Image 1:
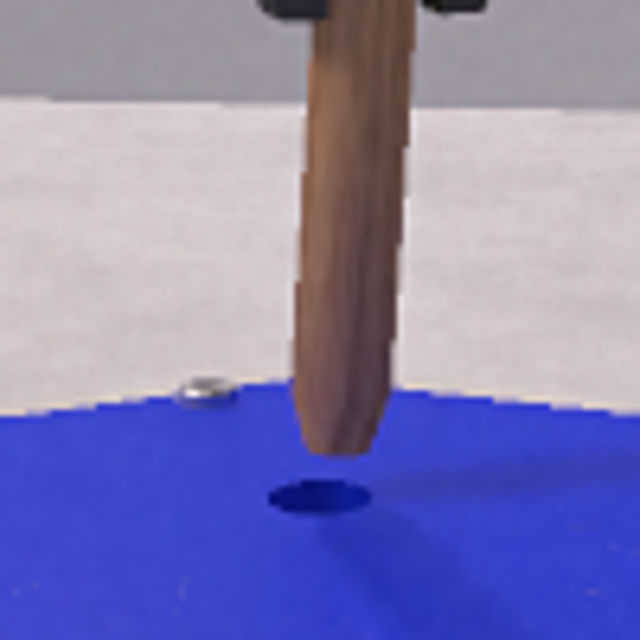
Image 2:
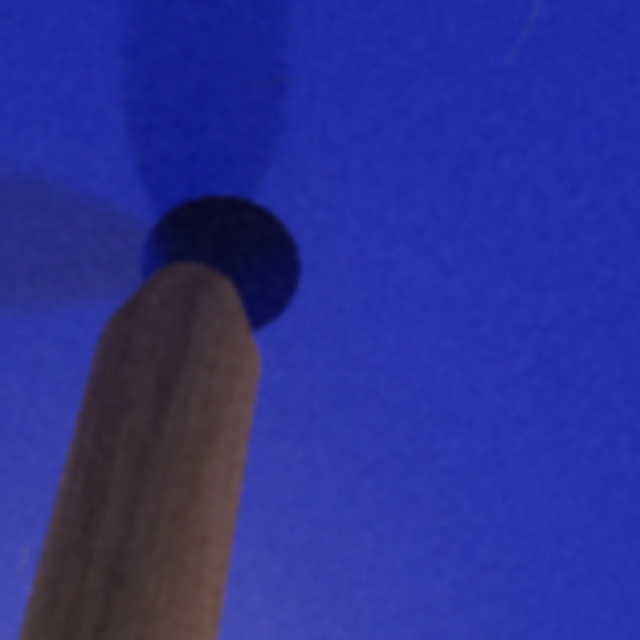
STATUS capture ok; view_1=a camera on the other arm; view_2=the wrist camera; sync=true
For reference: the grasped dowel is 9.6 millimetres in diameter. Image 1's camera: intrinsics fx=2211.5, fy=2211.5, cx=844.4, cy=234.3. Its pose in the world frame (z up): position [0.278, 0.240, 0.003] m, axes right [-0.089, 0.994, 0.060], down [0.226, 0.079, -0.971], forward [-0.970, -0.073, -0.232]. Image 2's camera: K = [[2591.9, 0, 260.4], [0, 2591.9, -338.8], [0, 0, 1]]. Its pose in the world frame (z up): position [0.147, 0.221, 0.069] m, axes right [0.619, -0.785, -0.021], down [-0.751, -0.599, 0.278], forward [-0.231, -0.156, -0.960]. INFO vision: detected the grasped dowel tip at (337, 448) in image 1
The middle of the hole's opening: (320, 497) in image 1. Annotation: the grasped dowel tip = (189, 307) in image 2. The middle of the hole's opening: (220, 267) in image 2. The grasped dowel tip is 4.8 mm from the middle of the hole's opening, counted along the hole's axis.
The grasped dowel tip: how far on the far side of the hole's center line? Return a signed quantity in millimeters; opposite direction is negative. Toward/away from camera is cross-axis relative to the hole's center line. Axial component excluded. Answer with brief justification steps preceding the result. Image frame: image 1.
Image 1: tip at (337, 448), hole at (320, 497)
Image 2: tip at (189, 307), hole at (220, 267)
Let g be the gap along the axis, d the offset away from image 1's camera, and s the offset to the right in image 1
s ≈ 1.6 mm
In image 1 it looks 4.7 mm out along the axis: 0.94 g + 0.35 d = 4.7
In image 2 it looks 2.5 mm out along the axis: 0.49 g + 0.84 d - 0.25 s = 2.5
Solving: g = 4.7 mm, d = 0.7 mm
Final answer: 0.7
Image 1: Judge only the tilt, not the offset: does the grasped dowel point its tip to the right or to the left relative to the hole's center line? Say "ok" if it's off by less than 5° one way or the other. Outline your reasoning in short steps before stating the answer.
Tip at (337, 448)
30 mm back along its center line: (356, 142)
If it were straight, that would be at (339, 144)
The difference has a component of 16.9 px to the right
At about 10.88 px/mm, that's 16.9 / 10.88 = 1.6 mm
Its tail end leans asin(1.6 / 30) = 3° that way, so its tip points to the left
Final answer: ok
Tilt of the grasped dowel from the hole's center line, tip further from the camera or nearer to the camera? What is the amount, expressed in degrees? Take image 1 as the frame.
Nearer, 3°
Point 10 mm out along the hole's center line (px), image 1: (321, 399)
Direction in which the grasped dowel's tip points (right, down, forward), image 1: [-0.10, 0.98, 0.16]
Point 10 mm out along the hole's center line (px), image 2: (214, 353)
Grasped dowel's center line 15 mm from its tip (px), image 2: (157, 458)
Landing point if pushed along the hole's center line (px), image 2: (193, 267)
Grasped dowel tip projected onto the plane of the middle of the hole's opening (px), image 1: (337, 494)
